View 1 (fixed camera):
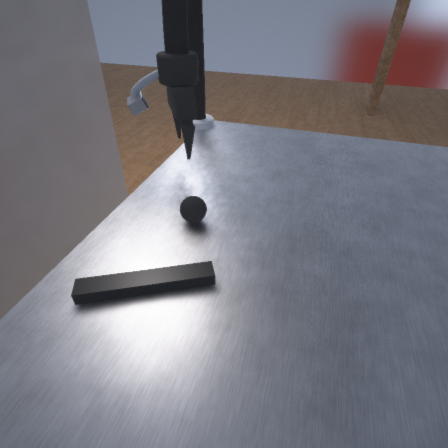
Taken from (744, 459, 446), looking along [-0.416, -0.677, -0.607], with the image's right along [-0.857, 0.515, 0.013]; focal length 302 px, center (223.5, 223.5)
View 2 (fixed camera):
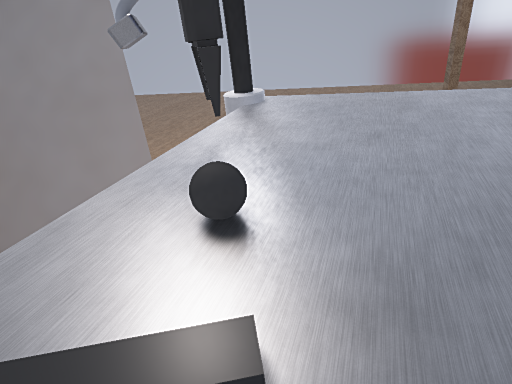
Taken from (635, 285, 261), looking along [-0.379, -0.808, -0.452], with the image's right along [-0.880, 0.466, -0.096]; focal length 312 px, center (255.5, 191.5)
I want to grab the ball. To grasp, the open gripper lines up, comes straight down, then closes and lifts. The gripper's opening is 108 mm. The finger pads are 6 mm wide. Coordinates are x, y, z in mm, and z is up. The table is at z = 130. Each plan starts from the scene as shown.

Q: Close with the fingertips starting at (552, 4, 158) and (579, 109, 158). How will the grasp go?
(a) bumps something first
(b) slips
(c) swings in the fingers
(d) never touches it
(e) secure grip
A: e

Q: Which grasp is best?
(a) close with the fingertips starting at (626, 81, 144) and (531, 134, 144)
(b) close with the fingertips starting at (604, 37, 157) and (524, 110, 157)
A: (b)

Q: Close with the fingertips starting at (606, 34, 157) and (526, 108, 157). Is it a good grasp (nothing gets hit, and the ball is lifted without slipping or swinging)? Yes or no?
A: Yes

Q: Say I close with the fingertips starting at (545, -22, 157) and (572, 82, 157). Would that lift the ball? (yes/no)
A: no
